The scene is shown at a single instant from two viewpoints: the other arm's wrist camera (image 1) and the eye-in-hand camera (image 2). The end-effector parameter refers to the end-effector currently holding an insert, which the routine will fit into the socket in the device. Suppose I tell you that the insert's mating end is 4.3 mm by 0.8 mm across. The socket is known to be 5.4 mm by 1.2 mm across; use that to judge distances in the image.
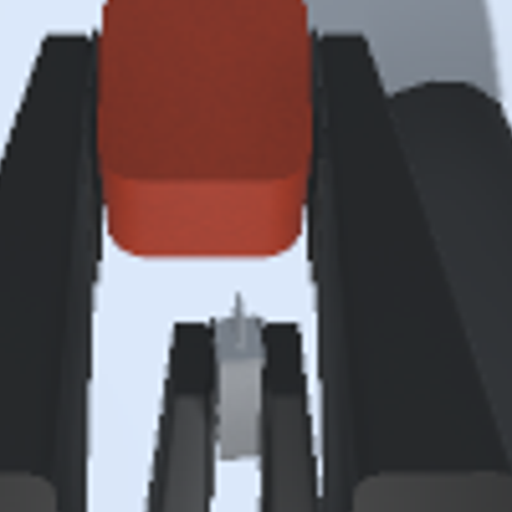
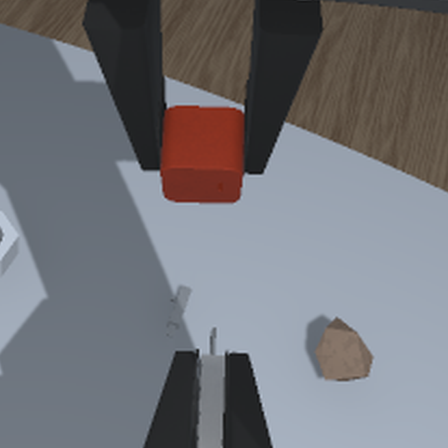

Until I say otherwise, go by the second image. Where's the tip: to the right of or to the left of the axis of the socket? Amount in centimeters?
0.03 cm left

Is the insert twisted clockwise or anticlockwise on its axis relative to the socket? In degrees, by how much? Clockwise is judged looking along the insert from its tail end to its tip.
Hard to tell from this view: probably between 14° clockwise and 16° anticlockwise. I'd look again from closer, or from another side.

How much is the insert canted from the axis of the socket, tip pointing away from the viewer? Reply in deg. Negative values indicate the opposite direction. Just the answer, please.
10

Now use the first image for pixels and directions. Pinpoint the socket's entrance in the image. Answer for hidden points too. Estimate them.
(249, 164)

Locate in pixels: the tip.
(239, 305)

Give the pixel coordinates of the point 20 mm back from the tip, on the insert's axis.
(236, 395)

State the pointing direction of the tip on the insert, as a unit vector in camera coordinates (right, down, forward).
[0.00, -0.63, -0.78]

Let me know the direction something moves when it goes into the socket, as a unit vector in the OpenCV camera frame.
[0.00, -0.48, -0.88]

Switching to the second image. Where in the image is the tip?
(213, 330)

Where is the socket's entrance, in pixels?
(220, 186)

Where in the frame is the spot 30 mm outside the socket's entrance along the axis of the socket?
(215, 309)

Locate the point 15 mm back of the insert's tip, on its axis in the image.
(210, 394)

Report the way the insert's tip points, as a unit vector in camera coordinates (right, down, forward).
[0.03, -0.95, 0.31]

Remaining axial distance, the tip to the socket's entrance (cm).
3.47 cm

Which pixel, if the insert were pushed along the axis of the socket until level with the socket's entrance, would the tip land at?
(218, 187)

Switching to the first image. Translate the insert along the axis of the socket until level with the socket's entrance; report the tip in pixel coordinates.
(245, 162)

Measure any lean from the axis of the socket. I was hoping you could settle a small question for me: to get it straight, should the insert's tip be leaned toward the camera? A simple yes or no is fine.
Yes
